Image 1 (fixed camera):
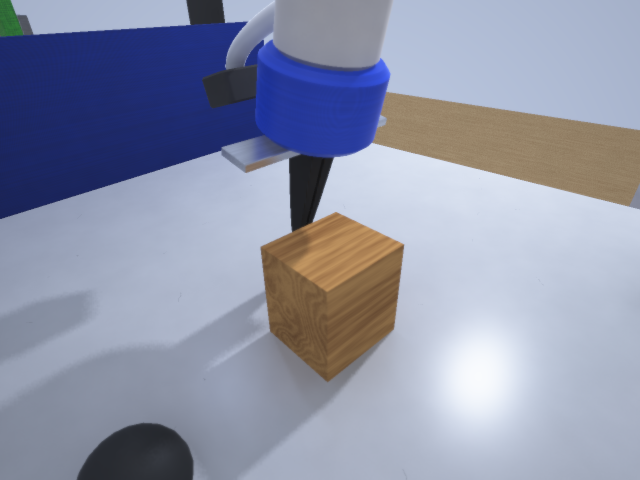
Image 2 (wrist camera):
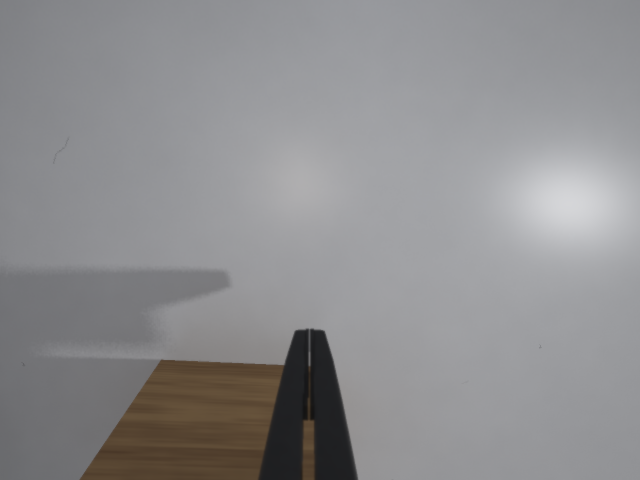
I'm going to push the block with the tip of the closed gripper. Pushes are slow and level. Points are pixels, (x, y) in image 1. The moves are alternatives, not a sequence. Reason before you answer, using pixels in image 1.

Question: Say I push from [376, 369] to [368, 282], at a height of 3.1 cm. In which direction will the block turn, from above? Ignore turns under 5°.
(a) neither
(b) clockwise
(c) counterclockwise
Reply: Center of mass: [332, 291]
Looking along the push, its line passes 2.7 cm right of the center of mass.
Pushing on the right turns it counterclockwise.
Answer: c

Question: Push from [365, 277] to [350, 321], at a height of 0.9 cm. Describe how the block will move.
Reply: Center of mass: [332, 291]
Looking along the push, its line passes 1.3 cm left of the center of mass.
Pushing on the left turns it clockwise.
Answer: It slides, and turns clockwise by about 30° (seen from above).

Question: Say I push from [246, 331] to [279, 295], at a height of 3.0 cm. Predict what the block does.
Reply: Center of mass: [332, 291]
Looking along the push, its line passes 3.6 cm left of the center of mass.
Pushing on the left turns it clockwise.
Answer: It slides, and turns clockwise by about 15° (seen from above).

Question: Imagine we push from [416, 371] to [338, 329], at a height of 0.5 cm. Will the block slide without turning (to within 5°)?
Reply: Center of mass: [332, 291]
The line of the push goes through the center of mass.
That leaves almost no lever to turn it.
Answer: Yes.
